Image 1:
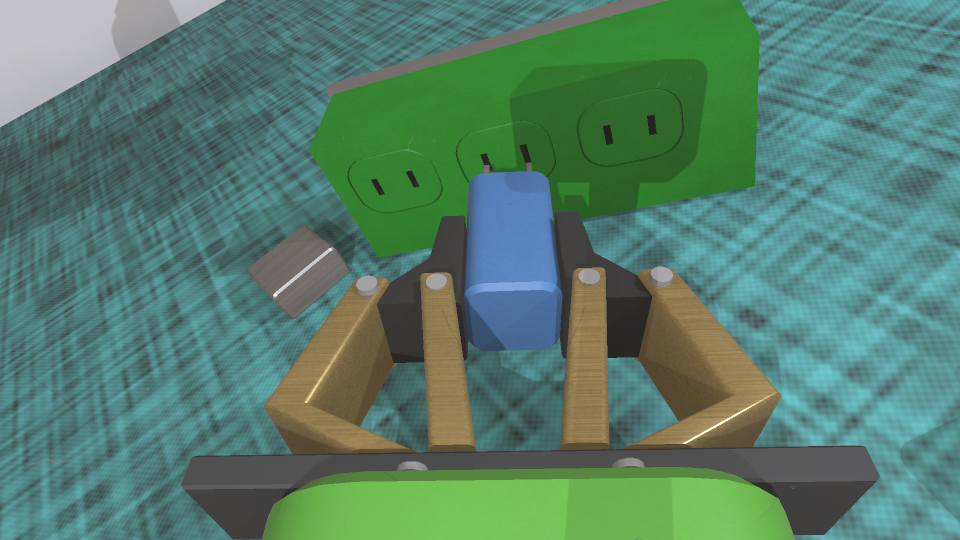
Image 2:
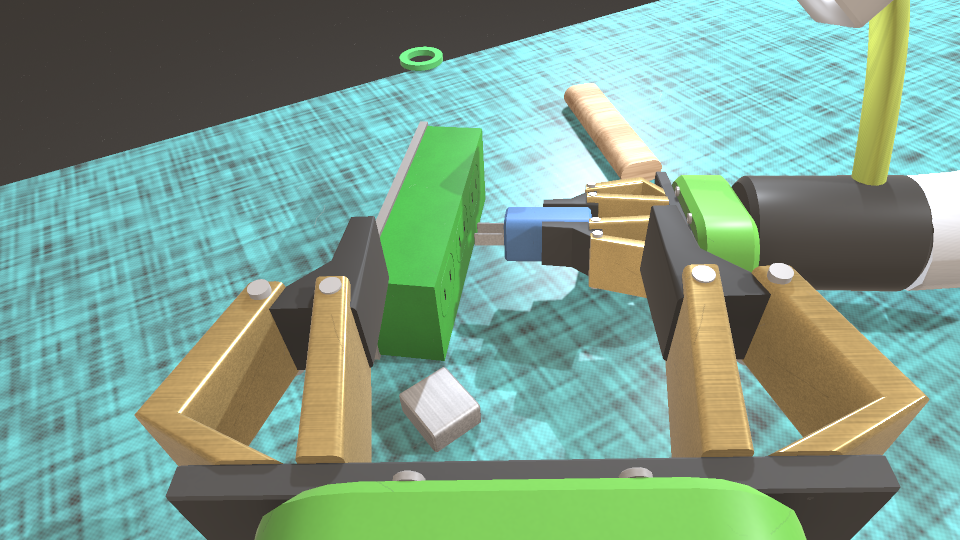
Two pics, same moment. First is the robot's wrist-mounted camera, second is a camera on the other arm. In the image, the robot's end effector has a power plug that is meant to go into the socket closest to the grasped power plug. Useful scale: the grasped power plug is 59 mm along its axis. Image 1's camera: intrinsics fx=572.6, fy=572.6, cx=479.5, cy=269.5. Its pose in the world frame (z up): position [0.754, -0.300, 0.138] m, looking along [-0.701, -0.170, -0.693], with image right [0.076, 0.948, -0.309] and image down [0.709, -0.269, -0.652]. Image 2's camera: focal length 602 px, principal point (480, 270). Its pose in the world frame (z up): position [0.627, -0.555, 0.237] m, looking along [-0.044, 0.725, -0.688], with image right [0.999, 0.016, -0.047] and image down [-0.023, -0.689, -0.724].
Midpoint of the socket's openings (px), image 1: (505, 158)
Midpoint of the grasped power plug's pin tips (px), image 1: (508, 171)
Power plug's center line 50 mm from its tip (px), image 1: (512, 293)
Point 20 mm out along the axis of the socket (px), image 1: (503, 200)
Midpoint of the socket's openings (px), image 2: (462, 233)
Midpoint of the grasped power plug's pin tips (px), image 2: (475, 233)
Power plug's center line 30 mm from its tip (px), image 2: (533, 234)
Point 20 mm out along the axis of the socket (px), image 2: (499, 236)
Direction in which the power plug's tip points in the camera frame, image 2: [-0.99, -0.01, 0.12]
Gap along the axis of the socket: 7.2 mm
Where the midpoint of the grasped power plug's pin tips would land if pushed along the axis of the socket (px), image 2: (462, 232)
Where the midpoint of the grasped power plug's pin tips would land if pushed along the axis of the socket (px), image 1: (508, 157)
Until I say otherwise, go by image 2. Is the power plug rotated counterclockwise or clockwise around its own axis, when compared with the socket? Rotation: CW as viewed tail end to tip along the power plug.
Clockwise
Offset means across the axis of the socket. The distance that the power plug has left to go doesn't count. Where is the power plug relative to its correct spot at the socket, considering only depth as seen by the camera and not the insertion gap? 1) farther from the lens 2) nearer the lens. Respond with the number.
1
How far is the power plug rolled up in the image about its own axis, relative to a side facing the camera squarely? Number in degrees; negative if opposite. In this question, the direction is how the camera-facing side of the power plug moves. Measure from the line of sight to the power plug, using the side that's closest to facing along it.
-26
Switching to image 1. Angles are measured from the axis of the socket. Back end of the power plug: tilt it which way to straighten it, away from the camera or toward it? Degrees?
Away from the camera, 3°
